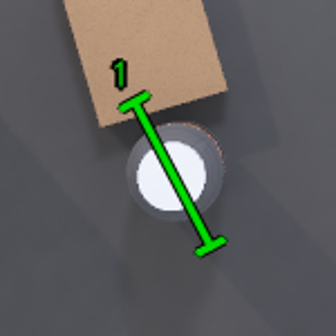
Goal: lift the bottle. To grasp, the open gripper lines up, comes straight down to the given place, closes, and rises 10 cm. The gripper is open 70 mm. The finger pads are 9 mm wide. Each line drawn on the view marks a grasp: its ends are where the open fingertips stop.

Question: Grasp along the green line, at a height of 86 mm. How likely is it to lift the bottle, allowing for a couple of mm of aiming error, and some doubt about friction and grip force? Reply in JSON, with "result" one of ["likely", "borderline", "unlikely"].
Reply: {"result": "likely"}
